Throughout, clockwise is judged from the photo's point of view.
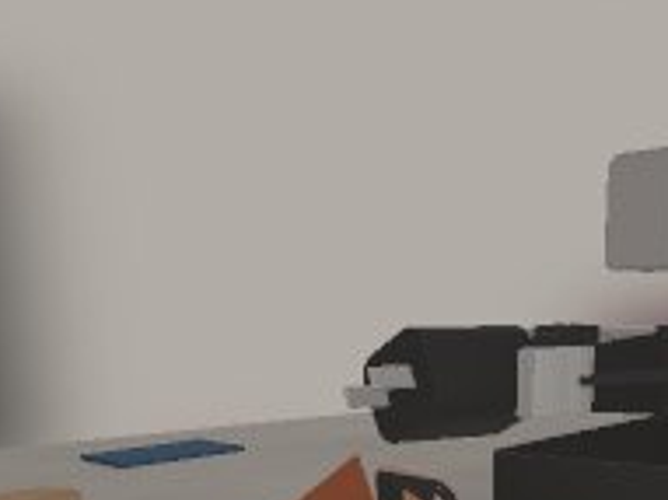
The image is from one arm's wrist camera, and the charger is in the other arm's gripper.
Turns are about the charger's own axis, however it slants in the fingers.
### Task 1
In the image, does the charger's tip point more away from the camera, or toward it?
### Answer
toward

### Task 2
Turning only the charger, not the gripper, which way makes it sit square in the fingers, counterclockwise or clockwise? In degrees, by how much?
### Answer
clockwise, 27°
